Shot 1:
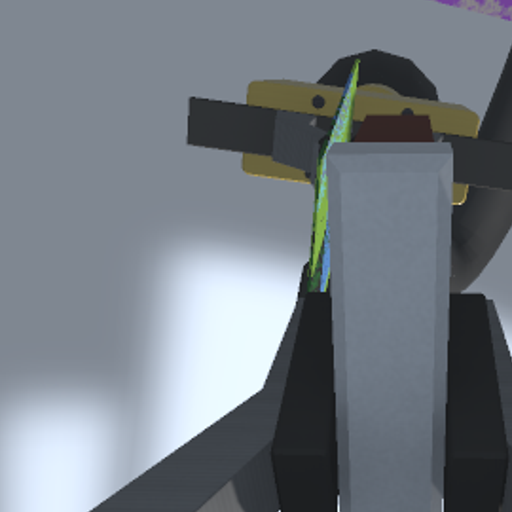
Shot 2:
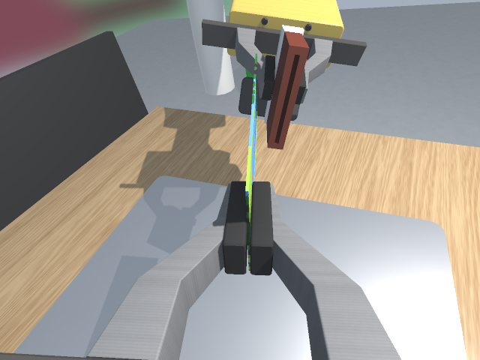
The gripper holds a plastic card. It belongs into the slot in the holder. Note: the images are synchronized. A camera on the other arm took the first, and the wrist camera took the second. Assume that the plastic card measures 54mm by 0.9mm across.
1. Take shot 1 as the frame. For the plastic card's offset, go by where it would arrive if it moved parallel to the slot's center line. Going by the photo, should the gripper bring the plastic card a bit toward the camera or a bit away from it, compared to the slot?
A bit toward the camera, 7.0 mm.
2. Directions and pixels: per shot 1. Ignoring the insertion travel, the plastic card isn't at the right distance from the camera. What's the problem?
It's too far from the camera.
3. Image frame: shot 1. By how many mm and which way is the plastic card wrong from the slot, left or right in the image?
17.0 mm left
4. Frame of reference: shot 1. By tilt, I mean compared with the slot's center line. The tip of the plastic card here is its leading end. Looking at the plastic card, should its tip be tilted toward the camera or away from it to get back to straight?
toward
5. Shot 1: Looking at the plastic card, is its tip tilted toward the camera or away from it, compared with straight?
away
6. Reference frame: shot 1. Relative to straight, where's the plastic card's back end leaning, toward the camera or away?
It's leaning toward the camera.
